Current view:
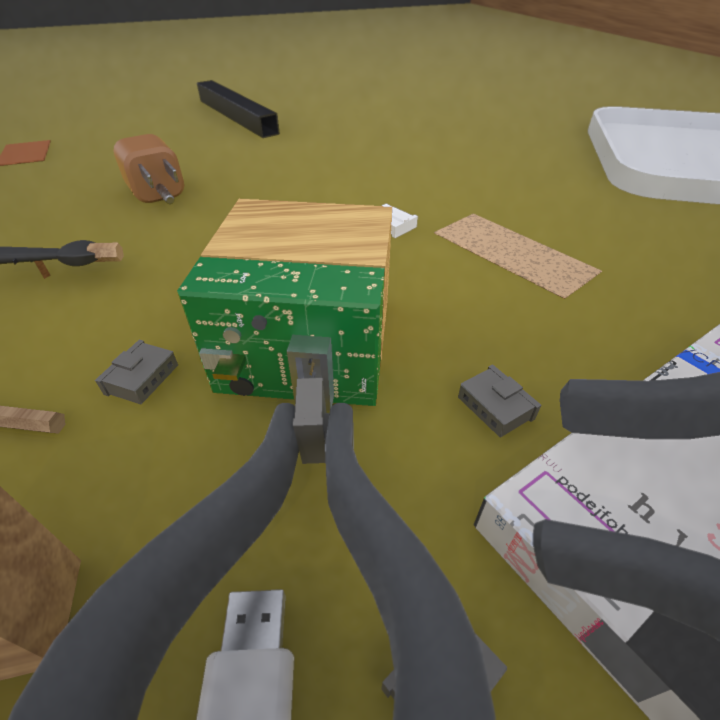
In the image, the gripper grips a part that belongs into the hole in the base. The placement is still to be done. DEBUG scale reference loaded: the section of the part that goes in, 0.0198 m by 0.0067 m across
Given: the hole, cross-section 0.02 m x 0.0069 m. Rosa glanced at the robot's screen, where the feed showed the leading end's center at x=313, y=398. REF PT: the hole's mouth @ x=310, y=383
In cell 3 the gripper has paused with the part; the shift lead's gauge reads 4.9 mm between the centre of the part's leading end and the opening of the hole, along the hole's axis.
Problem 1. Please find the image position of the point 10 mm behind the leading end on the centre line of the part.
x=312, y=428
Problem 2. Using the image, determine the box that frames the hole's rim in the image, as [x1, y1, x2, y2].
[295, 357, 323, 406]
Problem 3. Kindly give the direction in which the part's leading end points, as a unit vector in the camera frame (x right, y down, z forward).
[-0.04, -0.79, 0.61]
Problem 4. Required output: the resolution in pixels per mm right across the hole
3.4
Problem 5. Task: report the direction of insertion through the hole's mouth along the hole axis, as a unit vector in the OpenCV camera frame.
[0.10, -0.70, 0.70]
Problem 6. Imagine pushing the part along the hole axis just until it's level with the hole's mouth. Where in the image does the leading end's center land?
x=316, y=385
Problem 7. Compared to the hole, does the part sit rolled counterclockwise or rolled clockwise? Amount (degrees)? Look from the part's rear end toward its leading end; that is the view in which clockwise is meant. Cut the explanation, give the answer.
0.2° counterclockwise
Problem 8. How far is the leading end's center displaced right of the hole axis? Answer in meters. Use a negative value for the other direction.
0.0018
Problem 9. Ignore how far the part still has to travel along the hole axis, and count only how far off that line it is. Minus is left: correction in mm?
-1.8 mm
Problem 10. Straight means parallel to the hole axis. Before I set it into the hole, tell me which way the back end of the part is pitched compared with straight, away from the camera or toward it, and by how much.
Away from the camera by 5.1°
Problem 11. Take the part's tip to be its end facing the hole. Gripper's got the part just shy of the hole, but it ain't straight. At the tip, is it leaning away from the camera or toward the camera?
Toward
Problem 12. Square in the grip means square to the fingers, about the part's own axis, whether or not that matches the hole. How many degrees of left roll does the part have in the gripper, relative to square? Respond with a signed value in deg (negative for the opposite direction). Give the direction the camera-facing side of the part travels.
0.0
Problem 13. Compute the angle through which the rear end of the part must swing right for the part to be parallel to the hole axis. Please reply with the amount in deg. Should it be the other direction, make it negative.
-9.8
